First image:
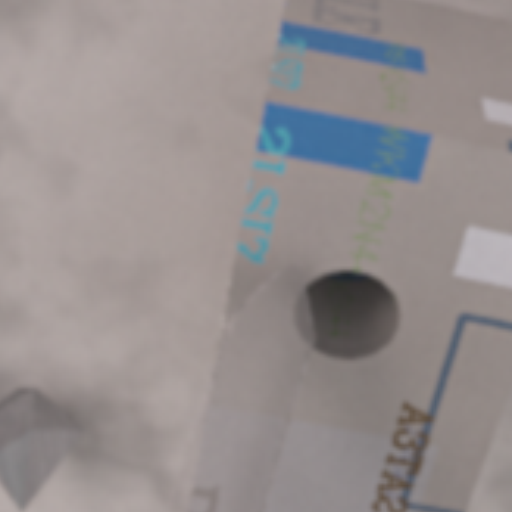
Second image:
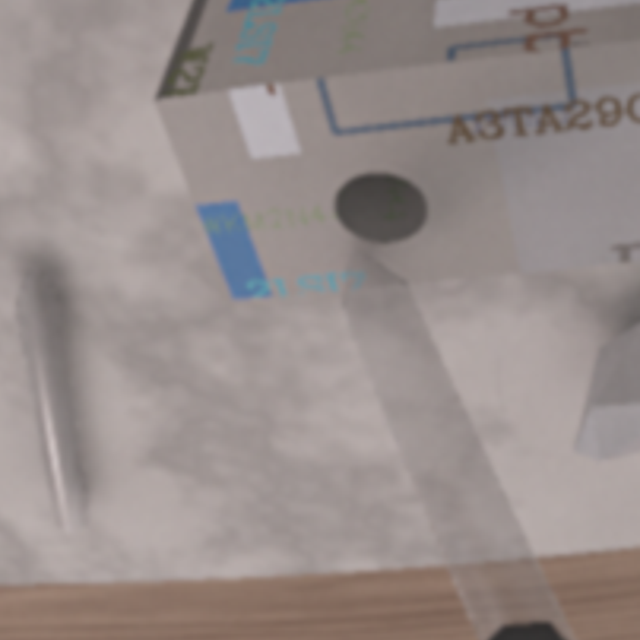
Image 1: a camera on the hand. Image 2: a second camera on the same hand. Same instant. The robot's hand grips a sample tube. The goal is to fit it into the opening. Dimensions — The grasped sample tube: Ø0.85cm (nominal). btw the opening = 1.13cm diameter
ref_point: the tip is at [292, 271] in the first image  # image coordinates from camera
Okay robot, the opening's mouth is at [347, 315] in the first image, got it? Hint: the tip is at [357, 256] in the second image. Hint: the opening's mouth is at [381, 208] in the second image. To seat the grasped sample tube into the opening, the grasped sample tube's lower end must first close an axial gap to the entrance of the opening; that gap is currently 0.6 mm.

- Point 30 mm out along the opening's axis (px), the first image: [341, 496]
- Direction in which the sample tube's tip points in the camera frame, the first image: [0.23, -0.87, 0.44]
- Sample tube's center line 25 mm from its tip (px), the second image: [424, 412]
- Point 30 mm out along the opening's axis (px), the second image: [356, 402]
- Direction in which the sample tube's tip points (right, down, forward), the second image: [-0.37, -0.65, 0.66]
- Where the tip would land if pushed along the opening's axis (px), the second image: [357, 253]
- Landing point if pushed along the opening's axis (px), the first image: [292, 268]
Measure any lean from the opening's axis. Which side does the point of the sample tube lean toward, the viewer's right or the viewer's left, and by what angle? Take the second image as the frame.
The viewer's left, 23°
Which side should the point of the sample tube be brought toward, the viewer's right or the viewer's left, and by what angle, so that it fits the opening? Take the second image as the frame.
The viewer's right, 23°
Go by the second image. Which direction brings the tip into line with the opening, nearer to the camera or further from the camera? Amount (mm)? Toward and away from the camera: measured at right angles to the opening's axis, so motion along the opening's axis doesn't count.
7.9 mm nearer
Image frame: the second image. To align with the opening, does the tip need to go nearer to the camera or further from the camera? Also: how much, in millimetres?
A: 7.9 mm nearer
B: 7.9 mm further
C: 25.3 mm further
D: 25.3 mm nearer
A
